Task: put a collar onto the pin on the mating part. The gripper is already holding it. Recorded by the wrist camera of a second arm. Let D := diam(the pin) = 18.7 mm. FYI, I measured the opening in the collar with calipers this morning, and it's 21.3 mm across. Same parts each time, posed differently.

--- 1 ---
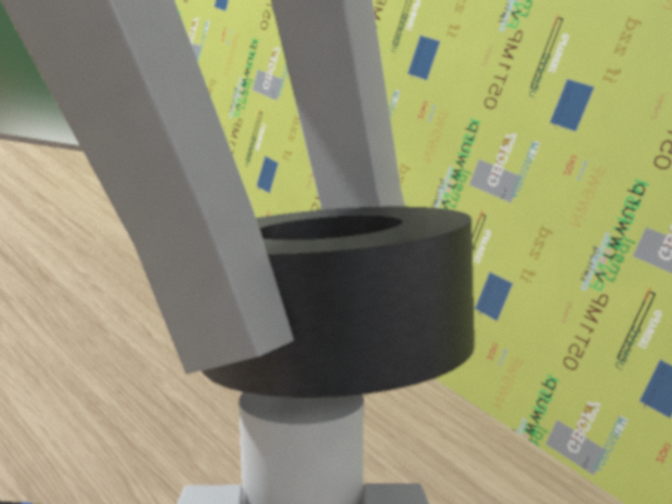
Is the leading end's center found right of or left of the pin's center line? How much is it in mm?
5.1 mm right

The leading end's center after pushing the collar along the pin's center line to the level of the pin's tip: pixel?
x=335, y=398

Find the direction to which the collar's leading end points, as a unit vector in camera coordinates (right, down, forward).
[0.09, 0.95, 0.29]

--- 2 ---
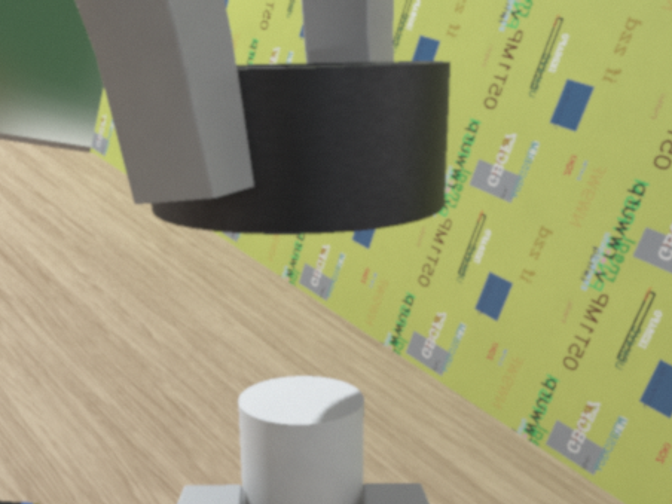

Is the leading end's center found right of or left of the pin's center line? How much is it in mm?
0.0 mm

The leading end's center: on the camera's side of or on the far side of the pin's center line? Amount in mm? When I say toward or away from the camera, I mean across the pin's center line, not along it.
0.0 mm

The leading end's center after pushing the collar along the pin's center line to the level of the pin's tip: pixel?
x=301, y=398

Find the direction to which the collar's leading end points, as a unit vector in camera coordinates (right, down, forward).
[0.02, 0.94, 0.34]

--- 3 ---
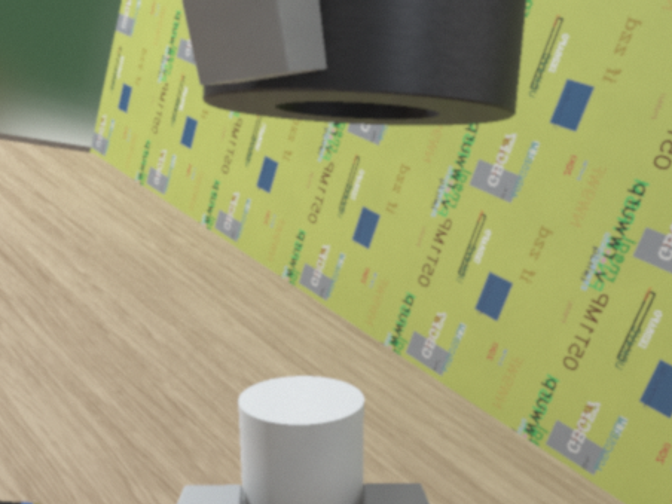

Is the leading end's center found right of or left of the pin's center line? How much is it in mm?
7.9 mm right

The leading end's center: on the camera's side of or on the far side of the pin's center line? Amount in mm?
2.8 mm to the camera's side

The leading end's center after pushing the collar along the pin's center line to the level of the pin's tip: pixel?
x=355, y=405

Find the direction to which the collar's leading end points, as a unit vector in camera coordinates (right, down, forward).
[-0.05, 0.98, 0.19]

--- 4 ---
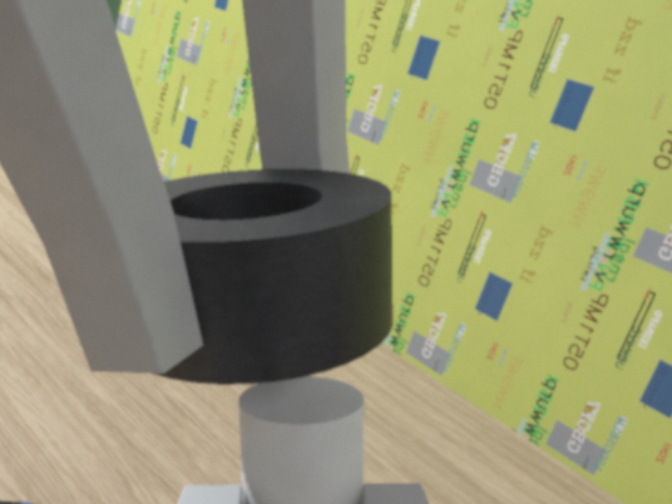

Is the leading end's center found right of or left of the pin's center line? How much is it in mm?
6.6 mm left

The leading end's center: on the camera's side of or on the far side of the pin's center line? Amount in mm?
0.1 mm to the camera's side

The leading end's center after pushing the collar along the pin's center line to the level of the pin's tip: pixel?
x=256, y=400

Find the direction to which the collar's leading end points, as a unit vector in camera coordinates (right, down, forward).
[0.06, 0.91, 0.40]

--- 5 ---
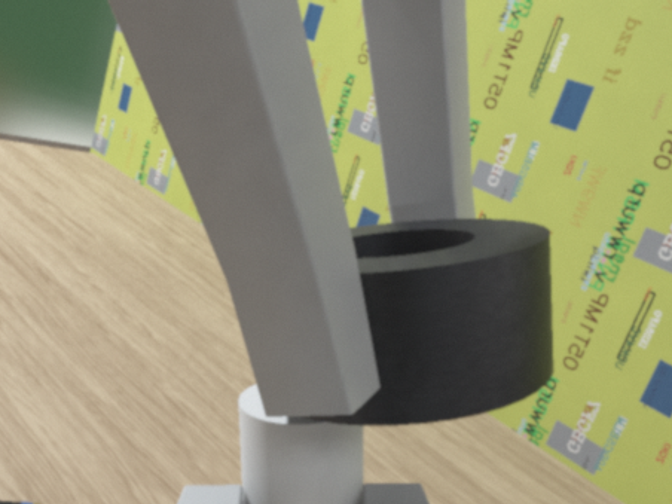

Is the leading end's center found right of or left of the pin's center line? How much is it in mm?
14.6 mm right

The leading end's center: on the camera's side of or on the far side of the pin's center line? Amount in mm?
6.1 mm to the camera's side

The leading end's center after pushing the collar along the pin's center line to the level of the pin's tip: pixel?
x=402, y=415

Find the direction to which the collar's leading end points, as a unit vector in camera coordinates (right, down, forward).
[0.11, 0.96, 0.27]

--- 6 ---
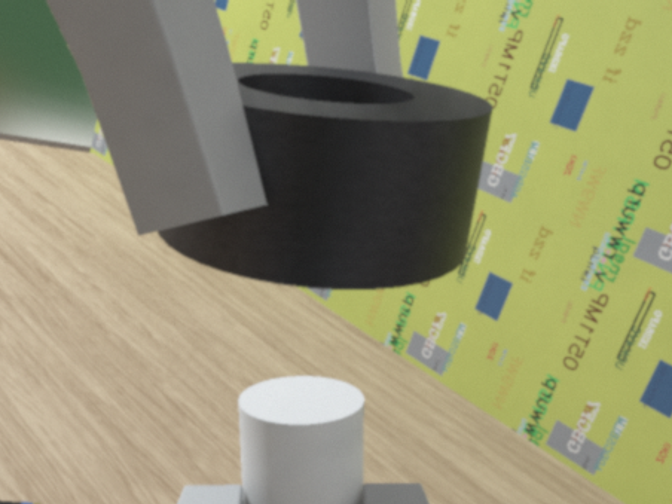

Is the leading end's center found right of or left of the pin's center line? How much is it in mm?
1.7 mm right

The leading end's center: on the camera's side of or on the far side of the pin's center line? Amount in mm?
8.1 mm to the camera's side

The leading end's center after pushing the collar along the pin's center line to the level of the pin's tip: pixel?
x=313, y=420

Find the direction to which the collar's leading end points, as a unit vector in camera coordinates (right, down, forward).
[-0.08, 0.90, 0.43]

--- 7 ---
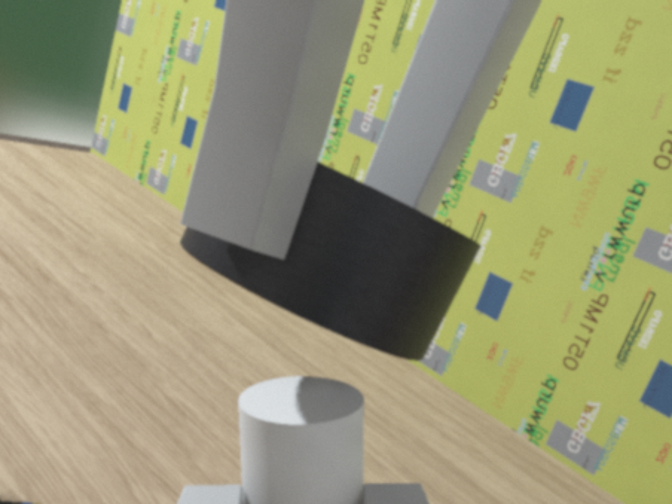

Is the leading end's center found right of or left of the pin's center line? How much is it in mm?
0.3 mm right

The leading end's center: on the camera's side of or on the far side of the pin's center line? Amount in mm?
5.1 mm to the far side

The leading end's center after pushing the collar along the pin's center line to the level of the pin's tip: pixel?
x=303, y=386

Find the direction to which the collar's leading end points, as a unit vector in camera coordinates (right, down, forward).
[-0.43, 0.89, 0.17]
